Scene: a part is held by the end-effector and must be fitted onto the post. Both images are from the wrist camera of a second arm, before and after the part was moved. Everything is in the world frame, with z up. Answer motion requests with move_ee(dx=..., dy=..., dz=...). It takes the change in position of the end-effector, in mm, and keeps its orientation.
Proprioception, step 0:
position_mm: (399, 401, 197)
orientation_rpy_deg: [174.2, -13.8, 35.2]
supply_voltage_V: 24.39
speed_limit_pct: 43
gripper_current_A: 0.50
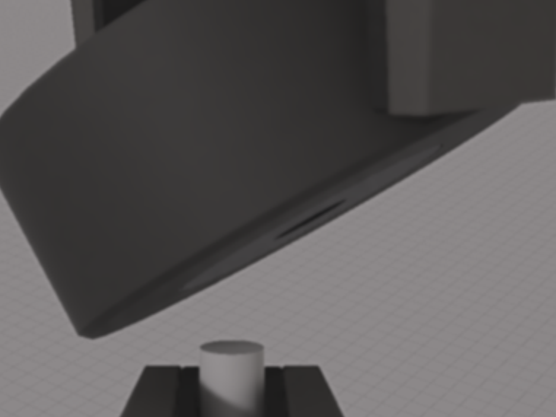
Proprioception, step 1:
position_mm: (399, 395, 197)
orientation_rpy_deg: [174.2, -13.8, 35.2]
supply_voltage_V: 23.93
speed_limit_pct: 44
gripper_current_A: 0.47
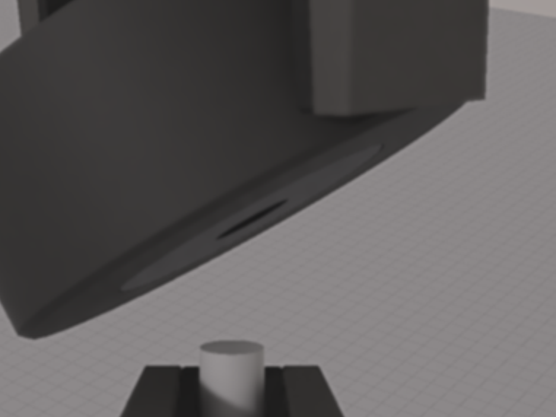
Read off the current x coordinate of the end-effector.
399 mm

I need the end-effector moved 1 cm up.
move_ee(dx=0, dy=0, dz=10)
